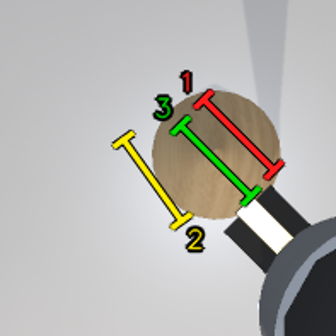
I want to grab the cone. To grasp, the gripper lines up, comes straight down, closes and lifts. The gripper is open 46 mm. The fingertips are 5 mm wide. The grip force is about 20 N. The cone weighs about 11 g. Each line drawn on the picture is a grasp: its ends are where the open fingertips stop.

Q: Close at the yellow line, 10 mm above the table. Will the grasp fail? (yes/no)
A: yes
